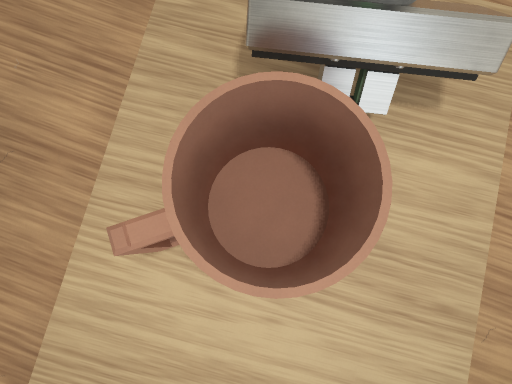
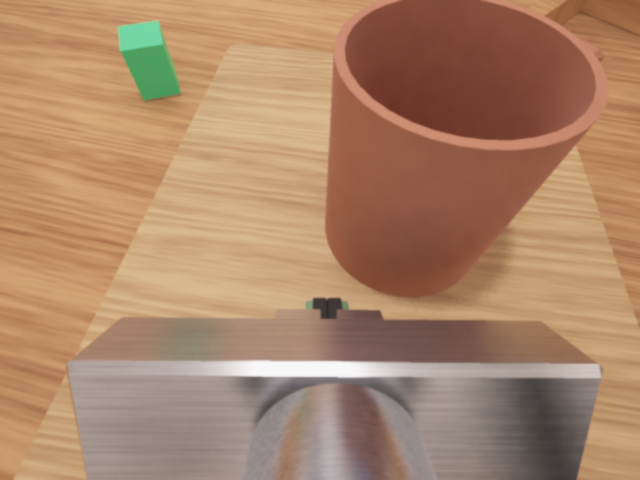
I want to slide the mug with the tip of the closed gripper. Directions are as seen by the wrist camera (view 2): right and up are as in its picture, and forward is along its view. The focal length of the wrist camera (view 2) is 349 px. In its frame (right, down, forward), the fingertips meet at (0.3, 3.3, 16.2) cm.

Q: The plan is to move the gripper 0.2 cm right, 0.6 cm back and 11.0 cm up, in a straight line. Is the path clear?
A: No.
